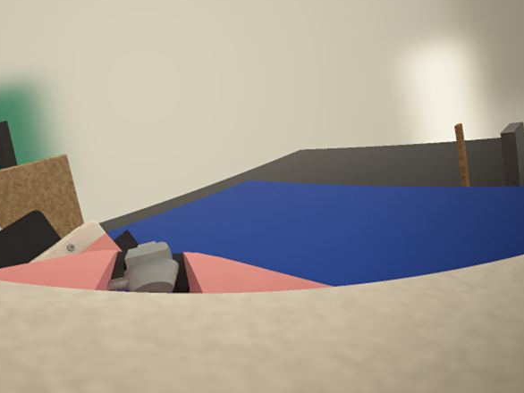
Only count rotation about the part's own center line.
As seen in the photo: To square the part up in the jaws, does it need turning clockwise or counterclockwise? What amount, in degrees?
15.4° clockwise
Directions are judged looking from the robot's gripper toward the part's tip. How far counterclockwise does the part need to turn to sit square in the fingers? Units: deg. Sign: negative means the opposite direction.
-15.4
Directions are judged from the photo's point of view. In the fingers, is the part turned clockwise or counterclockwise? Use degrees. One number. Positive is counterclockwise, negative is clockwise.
15.4
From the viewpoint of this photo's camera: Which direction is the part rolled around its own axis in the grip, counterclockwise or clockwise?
counterclockwise
